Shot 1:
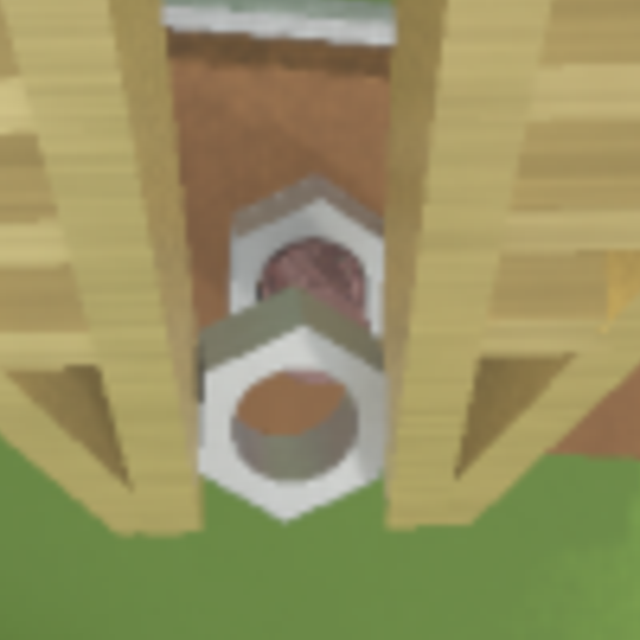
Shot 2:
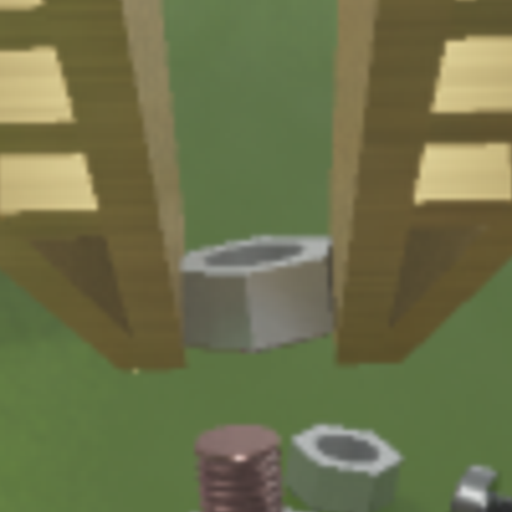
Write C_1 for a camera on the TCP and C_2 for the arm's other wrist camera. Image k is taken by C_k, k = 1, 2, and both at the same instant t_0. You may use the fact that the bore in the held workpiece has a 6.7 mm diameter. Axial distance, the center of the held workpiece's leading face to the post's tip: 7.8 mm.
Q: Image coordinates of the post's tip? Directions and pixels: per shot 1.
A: x=319, y=337
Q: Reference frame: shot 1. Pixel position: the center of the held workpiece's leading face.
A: x=284, y=380
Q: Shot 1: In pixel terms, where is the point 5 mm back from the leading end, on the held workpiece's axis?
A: x=295, y=425
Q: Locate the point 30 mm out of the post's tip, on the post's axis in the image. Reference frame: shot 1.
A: x=357, y=587
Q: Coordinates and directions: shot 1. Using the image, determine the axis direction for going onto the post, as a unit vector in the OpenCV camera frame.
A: [-0.07, -0.56, 0.83]
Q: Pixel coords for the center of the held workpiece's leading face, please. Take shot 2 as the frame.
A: x=264, y=331
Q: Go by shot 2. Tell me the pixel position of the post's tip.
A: x=237, y=439
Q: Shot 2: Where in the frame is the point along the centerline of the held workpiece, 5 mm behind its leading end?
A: x=254, y=256
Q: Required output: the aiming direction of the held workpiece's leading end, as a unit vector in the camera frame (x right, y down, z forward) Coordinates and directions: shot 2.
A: [0.12, 0.91, 0.39]
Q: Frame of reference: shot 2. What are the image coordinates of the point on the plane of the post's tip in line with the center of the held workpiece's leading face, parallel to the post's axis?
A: x=271, y=442
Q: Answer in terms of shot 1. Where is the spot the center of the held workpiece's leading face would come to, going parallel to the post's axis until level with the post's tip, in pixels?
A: x=278, y=325
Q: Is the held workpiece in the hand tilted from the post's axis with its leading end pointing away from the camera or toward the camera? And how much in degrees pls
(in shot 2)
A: Toward, 5 degrees
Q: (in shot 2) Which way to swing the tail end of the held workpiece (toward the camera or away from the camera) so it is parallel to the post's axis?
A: Toward
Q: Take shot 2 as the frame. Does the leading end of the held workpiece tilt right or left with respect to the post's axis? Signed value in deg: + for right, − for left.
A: +4
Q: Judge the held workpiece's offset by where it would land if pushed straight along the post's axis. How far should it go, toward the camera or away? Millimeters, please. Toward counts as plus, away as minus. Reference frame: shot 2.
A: -0.9 mm
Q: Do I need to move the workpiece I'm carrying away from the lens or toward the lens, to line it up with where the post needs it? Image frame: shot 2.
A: I need to move it away from the lens.
